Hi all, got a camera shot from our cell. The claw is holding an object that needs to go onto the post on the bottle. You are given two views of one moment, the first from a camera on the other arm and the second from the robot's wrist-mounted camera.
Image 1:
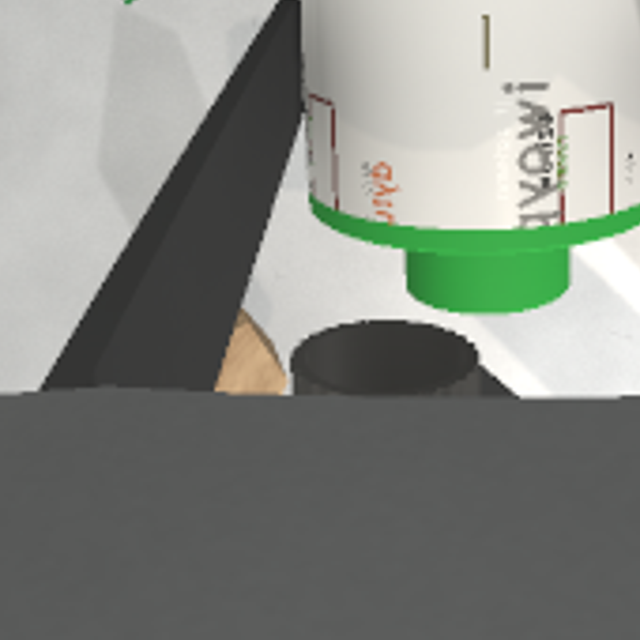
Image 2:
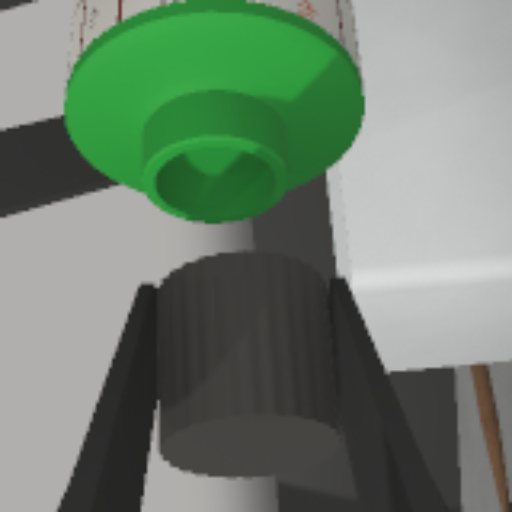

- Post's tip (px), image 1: (487, 286)
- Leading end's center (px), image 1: (385, 355)
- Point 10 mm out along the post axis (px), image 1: (489, 347)
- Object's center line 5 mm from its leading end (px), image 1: (385, 384)
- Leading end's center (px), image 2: (241, 294)
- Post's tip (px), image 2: (215, 184)
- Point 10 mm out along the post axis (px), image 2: (216, 234)
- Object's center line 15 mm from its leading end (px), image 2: (246, 373)
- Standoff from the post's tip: 12 mm
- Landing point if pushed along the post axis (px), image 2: (239, 235)
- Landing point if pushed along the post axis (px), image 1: (382, 283)
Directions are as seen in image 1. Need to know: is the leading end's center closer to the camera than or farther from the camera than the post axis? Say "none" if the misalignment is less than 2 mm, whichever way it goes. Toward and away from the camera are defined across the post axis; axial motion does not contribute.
Farther
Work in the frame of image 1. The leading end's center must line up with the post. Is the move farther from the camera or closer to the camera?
Closer
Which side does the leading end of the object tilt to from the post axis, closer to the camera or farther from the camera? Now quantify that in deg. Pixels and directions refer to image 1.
2° closer
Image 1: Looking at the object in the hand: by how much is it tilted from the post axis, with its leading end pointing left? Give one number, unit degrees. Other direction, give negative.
-1
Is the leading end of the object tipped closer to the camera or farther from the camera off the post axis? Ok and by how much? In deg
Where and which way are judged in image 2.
1° closer
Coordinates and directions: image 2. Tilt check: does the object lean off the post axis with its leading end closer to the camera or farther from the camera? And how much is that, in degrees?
1° closer
